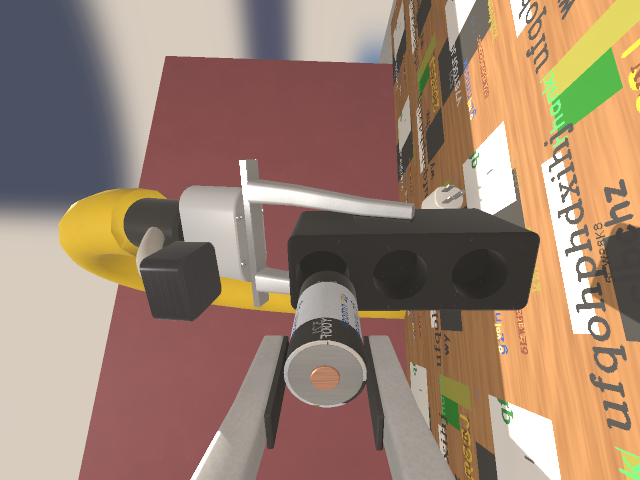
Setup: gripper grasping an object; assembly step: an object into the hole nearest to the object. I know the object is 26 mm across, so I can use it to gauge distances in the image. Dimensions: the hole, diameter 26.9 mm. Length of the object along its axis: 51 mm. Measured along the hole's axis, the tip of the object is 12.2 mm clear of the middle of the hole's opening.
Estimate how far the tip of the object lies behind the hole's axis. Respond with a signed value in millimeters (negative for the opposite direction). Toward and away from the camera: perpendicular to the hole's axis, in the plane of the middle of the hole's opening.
4.4
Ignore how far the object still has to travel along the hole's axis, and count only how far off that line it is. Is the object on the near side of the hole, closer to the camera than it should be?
No
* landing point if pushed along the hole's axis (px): (327, 284)
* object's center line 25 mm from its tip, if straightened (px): (327, 326)
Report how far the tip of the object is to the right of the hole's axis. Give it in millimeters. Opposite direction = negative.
3.0
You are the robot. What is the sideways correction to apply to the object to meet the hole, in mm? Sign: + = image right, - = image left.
-3.0 mm
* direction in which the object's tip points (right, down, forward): [0.04, -0.32, 0.95]
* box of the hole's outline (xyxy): [295, 250, 348, 299]
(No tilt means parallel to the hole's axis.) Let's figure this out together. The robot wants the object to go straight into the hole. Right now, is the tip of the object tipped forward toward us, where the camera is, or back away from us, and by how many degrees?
Forward toward us, 2 degrees.
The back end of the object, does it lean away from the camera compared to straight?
Yes
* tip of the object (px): (327, 295)
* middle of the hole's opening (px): (322, 276)
